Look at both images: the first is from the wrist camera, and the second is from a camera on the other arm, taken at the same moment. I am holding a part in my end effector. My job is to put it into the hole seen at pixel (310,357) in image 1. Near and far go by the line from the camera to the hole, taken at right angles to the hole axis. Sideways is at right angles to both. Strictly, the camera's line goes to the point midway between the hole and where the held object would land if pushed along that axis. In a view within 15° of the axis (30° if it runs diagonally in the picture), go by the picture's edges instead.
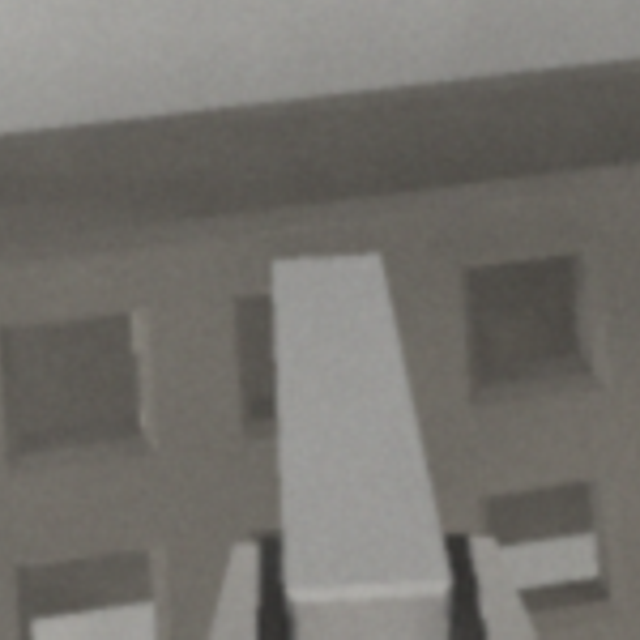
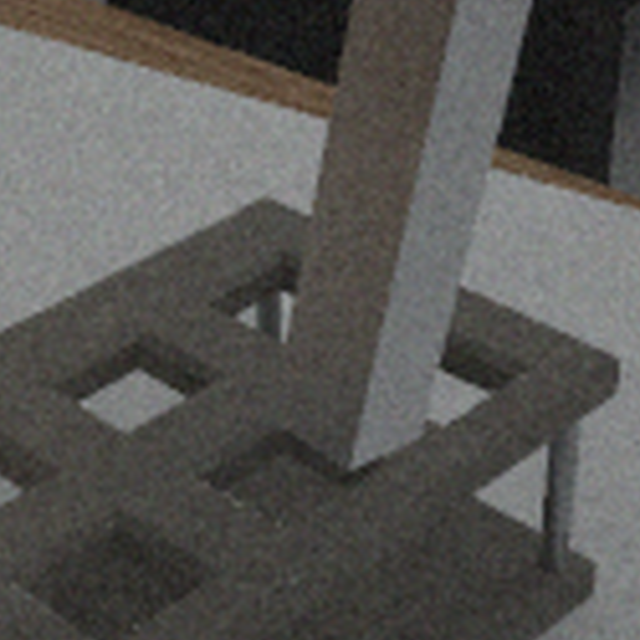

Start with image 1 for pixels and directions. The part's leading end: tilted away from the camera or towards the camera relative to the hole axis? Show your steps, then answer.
Leading end at (330, 311)
50 mm back along its center line: (353, 494)
If it were straight, that would be at (429, 534)
The difference has a component of 65.1 px towards the camera
At about 8.98 px/mm, that's 65.1 / 8.98 = 7.2 mm
Its rear end leans asin(7.2 / 50) = 8° that way, so its leading end points away from the camera
So: away

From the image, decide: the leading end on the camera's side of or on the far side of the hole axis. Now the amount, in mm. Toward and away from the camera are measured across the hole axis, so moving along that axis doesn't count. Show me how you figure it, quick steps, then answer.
Image 1: leading end at (330, 311), hole at (310, 357)
Image 2: leading end at (344, 432), hole at (284, 466)
Let g be the gap along the axis, d the offset away from image 1's camera, and s the offset to the right in image 1
s ≈ 5.1 mm
In image 1 it looks -4.1 mm out along the axis: 0.49 g + 0.87 d - 0.02 s = -4.1
In image 2 it looks 4.6 mm out along the axis: 0.8 g + 0.27 d - 0.54 s = 4.6
Solving: g = 13.3 mm, d = -12.1 mm
So: camera's side, 12.1 mm
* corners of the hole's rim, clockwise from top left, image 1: (245, 303), (366, 287), (375, 410), (254, 427)
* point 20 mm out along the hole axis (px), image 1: (340, 433)
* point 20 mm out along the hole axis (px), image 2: (282, 354)
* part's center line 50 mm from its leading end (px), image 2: (419, 101)
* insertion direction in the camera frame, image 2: [0.03, 0.80, 0.60]
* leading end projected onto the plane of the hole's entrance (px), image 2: (344, 506)
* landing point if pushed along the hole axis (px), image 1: (311, 267)

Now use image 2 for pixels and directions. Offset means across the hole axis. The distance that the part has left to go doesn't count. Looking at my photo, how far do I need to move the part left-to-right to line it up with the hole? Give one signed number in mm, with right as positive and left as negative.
-8.7 mm

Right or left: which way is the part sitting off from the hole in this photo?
right

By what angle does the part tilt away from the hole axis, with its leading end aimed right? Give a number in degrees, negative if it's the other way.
-11

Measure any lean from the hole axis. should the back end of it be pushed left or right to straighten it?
left
